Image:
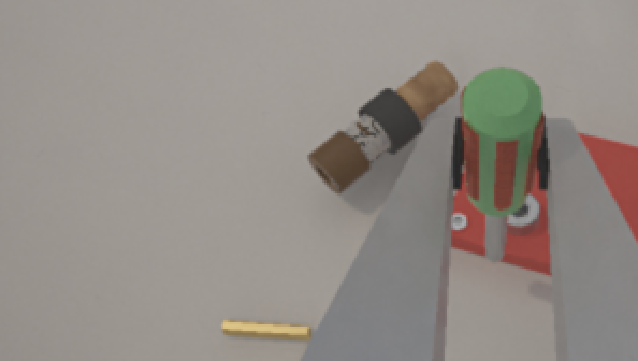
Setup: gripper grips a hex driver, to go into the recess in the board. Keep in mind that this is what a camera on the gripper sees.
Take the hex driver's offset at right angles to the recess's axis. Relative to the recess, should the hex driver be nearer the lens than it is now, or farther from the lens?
Farther

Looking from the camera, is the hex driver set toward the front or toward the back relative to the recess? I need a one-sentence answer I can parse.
It is set toward the front.

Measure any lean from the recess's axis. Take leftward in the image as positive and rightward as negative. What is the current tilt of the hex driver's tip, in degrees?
2.1°

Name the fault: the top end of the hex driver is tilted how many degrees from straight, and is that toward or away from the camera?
7.7 degrees toward the camera

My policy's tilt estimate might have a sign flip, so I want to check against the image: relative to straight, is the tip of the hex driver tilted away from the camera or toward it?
The tip is tilted away from the camera.

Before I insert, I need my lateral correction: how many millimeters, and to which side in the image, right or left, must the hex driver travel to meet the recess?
9 mm, right

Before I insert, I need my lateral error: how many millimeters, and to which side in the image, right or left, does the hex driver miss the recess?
9 mm, left
